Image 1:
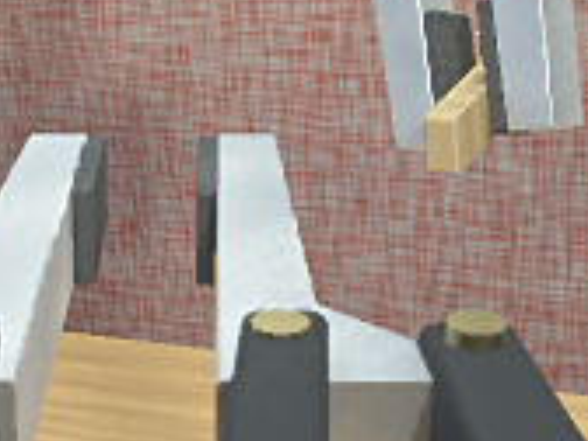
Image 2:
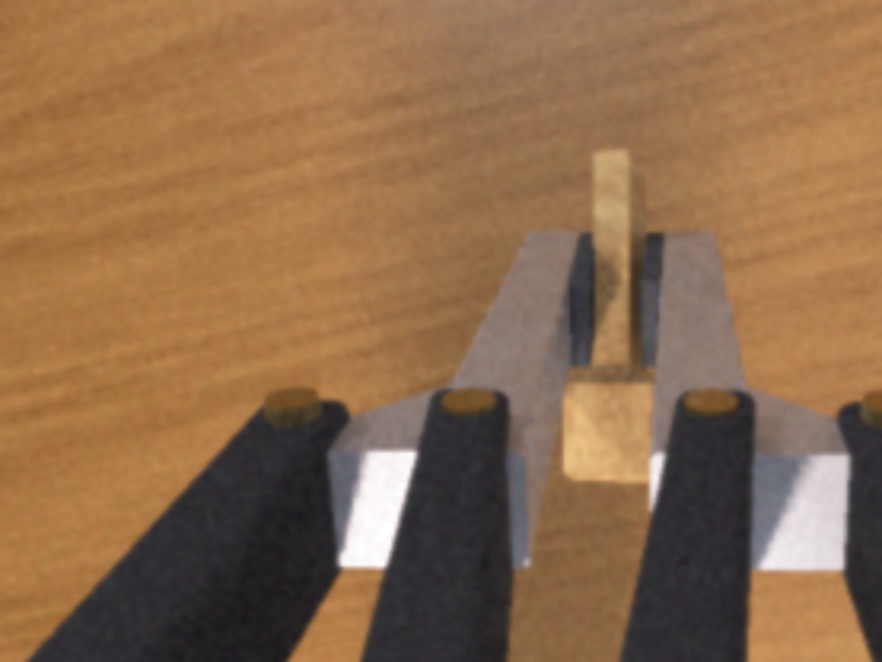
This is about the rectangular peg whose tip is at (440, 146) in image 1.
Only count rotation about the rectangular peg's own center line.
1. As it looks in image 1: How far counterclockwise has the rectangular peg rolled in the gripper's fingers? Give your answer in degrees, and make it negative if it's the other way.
-14
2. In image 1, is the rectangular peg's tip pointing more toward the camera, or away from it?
Toward
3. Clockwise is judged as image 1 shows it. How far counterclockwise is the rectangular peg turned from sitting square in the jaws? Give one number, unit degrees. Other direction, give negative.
-14
